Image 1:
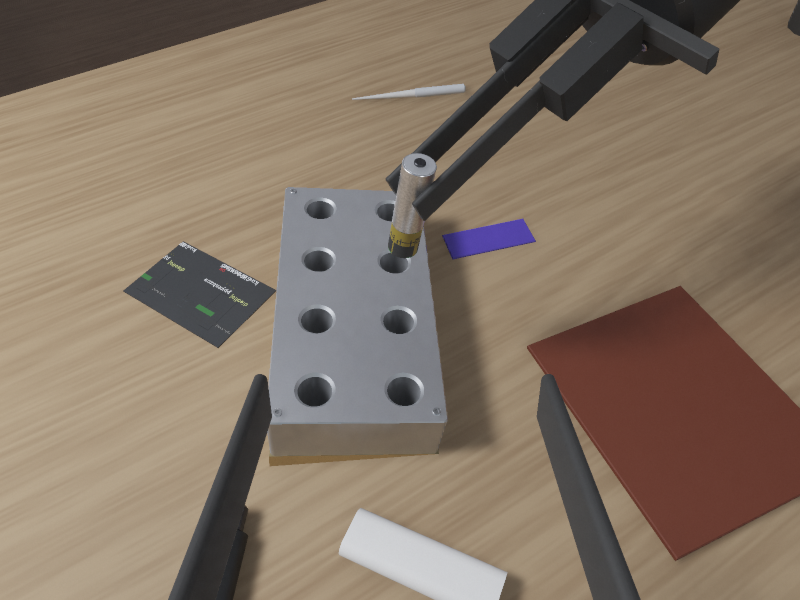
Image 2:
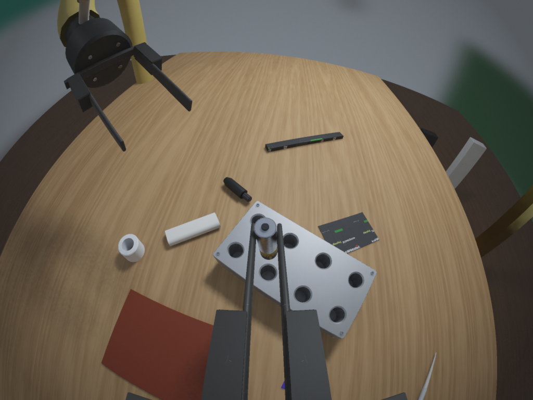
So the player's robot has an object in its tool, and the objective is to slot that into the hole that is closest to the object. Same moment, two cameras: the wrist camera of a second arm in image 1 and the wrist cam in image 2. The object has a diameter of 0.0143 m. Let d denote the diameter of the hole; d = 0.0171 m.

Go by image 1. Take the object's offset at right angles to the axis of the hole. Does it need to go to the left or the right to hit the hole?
right

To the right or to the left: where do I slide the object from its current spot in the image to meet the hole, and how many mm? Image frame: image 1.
To the right, 4 mm

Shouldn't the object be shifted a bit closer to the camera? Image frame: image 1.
No

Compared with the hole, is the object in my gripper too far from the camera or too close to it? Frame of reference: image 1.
It's too close to the camera.

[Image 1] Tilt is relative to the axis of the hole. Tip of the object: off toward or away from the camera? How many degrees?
Away, 2°

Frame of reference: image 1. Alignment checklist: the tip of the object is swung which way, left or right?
left

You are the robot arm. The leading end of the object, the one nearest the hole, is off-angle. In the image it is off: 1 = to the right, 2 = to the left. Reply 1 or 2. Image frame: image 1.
2
